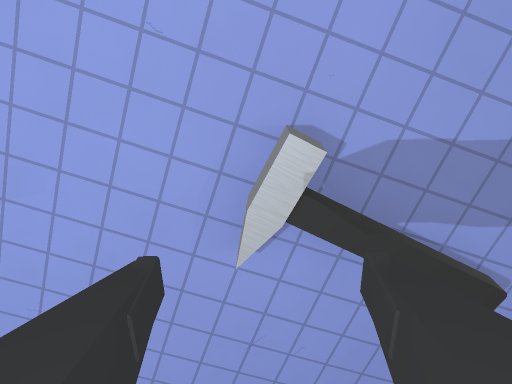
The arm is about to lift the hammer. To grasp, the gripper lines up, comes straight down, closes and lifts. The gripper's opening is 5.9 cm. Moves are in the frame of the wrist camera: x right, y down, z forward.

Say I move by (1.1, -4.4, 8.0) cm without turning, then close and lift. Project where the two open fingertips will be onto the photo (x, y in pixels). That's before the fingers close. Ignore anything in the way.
(224, 156) and (335, 154)

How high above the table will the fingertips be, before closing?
1.5 cm

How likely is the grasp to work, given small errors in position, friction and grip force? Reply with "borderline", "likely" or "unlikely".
likely
